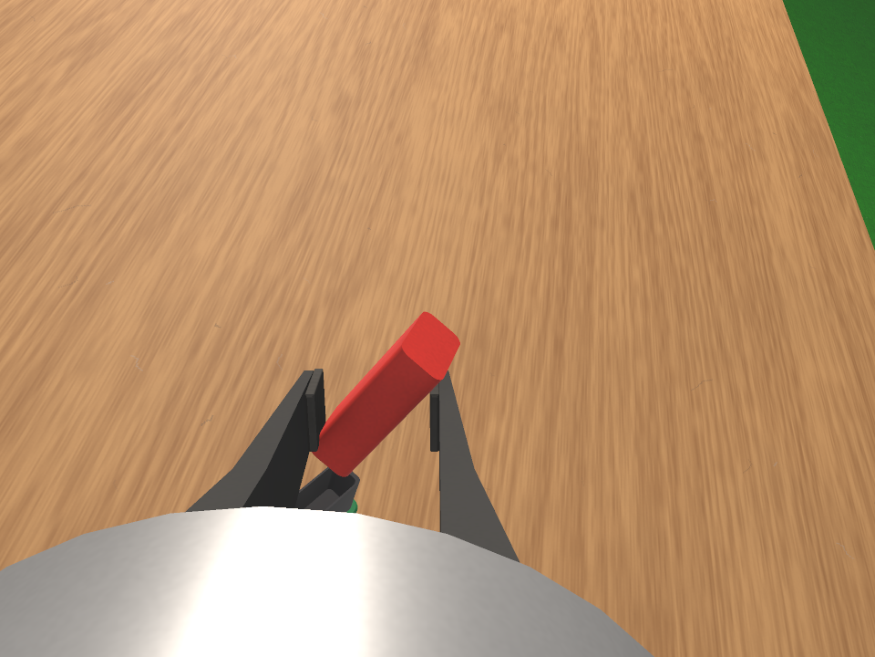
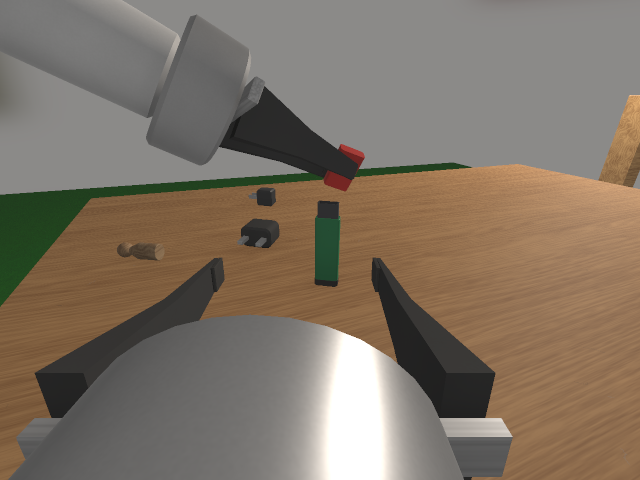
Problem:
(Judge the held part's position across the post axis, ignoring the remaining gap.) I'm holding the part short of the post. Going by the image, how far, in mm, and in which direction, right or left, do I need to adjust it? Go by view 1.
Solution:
1 mm, left
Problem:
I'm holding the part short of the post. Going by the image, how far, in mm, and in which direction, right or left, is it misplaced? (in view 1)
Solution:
1 mm, right
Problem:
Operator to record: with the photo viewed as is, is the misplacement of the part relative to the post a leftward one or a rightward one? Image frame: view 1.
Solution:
Rightward
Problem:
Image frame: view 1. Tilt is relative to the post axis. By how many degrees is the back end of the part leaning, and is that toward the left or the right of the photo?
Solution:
22°, toward the right.
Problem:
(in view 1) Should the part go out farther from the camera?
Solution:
No
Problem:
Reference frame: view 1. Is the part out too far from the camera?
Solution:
Yes
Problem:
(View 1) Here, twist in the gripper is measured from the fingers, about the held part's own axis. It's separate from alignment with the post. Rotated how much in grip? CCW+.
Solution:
-17°
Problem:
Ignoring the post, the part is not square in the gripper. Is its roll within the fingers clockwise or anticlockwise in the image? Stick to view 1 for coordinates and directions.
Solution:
Clockwise
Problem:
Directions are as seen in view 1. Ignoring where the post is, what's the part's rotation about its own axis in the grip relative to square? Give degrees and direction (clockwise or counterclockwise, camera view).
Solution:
17° clockwise
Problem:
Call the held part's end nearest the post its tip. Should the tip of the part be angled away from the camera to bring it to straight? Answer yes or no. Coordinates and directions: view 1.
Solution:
yes
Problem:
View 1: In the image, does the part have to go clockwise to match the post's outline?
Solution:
Yes.
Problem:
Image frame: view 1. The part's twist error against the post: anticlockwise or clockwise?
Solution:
The twist error is anticlockwise.
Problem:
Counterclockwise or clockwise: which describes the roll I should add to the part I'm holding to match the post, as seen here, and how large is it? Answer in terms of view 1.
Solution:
Clockwise, 17°.
